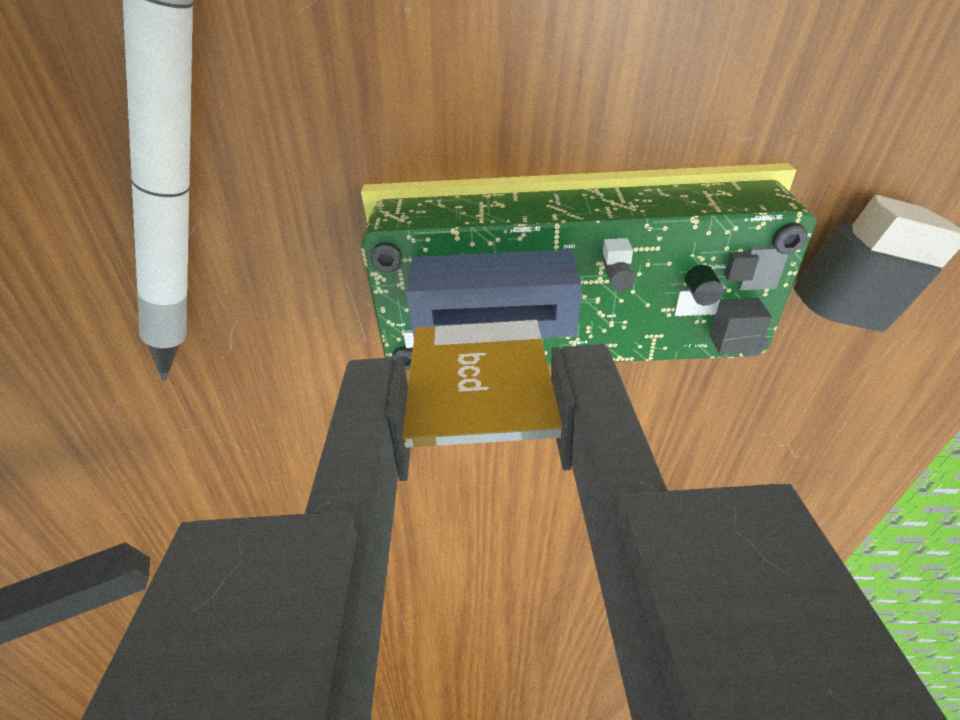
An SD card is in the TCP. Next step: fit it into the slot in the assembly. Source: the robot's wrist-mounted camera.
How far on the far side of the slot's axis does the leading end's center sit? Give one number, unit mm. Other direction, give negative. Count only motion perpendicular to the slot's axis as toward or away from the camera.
-1.8

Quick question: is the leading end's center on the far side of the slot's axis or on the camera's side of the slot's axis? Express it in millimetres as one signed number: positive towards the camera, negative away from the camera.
+1.8

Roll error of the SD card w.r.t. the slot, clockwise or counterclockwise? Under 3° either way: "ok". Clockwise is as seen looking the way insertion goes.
ok

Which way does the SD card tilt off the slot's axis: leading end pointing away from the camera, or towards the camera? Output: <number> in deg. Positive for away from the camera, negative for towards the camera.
+6

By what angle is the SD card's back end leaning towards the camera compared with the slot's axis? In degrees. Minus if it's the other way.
+6
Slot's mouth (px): [494, 314]
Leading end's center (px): [476, 327]
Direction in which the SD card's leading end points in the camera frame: [-0.04, -0.57, 0.82]
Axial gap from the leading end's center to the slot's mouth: 6.7 mm
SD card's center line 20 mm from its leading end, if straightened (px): [476, 399]
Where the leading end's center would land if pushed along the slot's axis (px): [476, 308]
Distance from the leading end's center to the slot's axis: 4.2 mm
